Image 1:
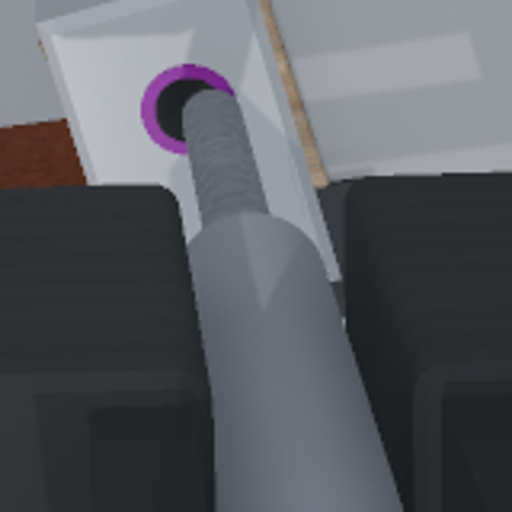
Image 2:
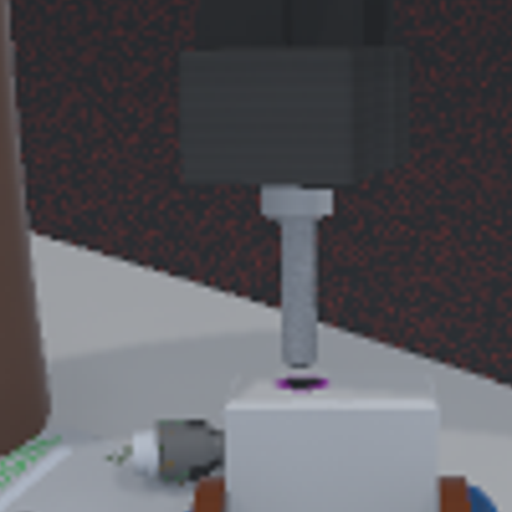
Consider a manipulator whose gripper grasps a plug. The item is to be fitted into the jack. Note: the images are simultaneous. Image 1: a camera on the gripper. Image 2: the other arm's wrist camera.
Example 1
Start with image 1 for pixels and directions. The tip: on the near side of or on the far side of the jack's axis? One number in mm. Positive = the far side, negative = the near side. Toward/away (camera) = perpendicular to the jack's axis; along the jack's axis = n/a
-1

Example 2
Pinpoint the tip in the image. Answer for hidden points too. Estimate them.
[211, 113]

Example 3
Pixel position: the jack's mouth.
[189, 109]

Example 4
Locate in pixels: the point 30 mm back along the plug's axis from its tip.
[288, 446]

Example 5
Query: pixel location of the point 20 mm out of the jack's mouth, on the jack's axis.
[227, 298]

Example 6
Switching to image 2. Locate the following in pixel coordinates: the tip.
[299, 365]

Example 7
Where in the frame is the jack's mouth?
[302, 383]

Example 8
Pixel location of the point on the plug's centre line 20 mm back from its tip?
[297, 196]

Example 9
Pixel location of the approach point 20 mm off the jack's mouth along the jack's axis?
[300, 213]

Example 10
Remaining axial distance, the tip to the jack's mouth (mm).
2 mm

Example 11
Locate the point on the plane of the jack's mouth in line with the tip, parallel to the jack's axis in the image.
[299, 380]

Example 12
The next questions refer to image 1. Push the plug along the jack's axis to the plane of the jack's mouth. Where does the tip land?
[207, 98]
